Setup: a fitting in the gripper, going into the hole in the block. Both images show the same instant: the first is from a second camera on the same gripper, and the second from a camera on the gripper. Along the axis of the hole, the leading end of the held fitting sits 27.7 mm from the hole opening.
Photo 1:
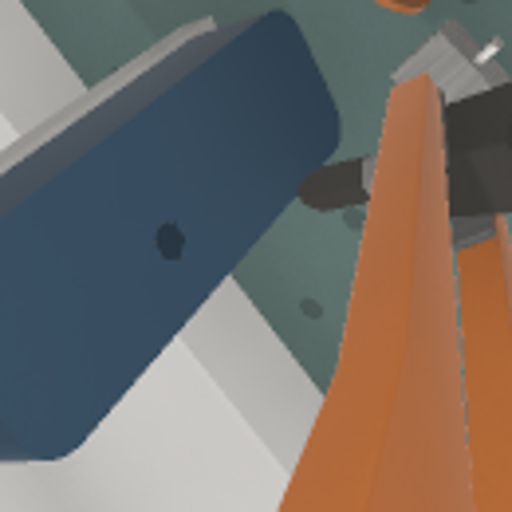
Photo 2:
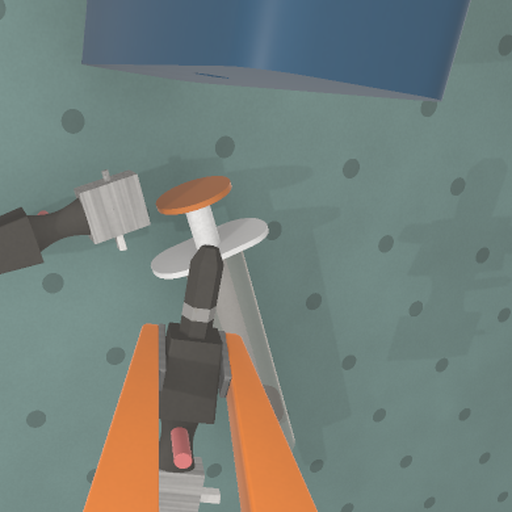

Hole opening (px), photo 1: (170, 240)
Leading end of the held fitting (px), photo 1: (304, 192)
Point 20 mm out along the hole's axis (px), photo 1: (278, 218)
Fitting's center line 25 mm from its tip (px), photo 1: (475, 156)
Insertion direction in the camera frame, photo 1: [-0.85, 0.21, 0.49]
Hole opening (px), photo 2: (211, 75)
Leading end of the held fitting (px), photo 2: (210, 246)
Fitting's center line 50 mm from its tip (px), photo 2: (169, 482)
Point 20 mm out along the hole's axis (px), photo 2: (191, 199)
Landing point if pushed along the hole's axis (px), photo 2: (239, 79)
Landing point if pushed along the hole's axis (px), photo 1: (149, 225)
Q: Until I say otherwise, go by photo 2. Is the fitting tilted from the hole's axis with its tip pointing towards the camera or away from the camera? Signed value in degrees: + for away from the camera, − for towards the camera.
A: 0
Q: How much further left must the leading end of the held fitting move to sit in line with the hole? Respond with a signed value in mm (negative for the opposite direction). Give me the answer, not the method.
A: 4.6
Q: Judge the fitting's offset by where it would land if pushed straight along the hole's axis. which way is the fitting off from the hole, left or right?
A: right
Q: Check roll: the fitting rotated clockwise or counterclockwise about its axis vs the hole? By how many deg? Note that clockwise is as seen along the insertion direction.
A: Counterclockwise, 17 deg
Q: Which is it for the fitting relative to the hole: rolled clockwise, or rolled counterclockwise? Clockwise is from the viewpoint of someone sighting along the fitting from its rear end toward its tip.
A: Counterclockwise
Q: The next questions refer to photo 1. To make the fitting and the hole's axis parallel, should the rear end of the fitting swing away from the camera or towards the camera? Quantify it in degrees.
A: 0 deg
